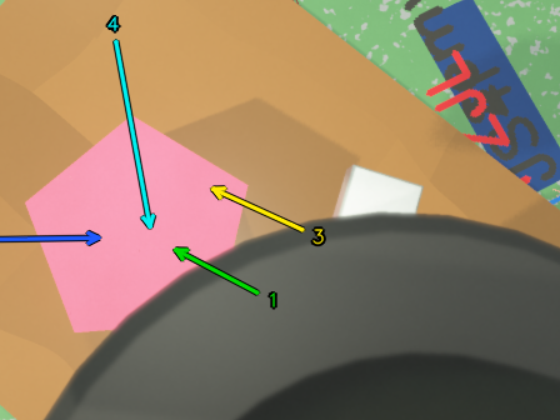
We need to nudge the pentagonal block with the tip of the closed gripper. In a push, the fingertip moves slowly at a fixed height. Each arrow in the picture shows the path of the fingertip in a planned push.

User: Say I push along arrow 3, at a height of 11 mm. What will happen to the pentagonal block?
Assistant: It slides, and turns counterclockwise by about 15° (seen from above).
